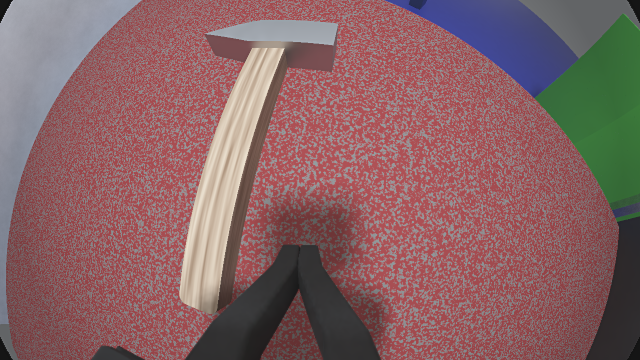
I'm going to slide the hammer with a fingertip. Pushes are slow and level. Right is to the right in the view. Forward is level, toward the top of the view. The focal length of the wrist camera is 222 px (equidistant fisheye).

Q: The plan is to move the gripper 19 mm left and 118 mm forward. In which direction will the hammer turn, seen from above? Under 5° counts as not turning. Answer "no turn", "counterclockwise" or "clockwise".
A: clockwise
